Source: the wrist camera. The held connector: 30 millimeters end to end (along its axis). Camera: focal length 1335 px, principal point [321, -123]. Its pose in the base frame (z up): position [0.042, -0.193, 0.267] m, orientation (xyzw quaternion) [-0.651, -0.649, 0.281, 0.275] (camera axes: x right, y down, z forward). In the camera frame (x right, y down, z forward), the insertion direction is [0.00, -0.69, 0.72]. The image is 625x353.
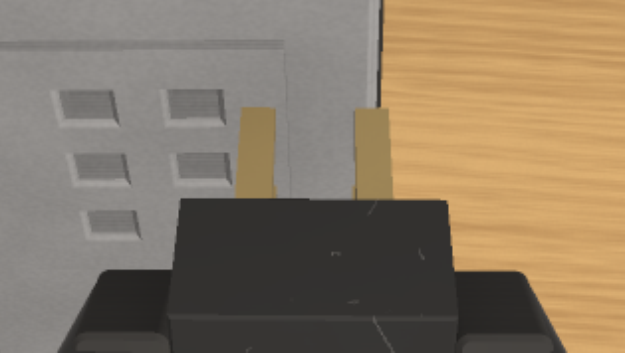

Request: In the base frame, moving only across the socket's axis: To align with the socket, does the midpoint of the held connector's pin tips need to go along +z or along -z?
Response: -z

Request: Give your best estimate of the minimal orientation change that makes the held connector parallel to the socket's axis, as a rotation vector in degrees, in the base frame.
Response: [0, 9, 0]

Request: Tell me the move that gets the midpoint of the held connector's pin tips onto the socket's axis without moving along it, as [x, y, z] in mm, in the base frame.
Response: [0.0, -19.4, -4.2]

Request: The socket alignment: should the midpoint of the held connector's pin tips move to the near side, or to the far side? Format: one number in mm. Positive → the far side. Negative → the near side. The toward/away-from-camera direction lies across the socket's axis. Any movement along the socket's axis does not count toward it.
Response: 5.9

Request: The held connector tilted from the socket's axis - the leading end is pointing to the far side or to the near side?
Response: Far side

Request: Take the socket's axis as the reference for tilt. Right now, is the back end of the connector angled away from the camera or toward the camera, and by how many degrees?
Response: Toward the camera, 8.5 degrees

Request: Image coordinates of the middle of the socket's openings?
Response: [149, 170]

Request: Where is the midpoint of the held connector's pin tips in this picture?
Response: [314, 196]

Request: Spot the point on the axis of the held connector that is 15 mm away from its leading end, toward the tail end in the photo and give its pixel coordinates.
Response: [313, 309]

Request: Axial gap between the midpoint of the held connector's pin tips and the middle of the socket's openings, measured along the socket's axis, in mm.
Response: 6.3 mm

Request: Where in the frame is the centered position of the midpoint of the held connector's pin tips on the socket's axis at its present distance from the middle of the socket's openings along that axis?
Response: [144, 217]
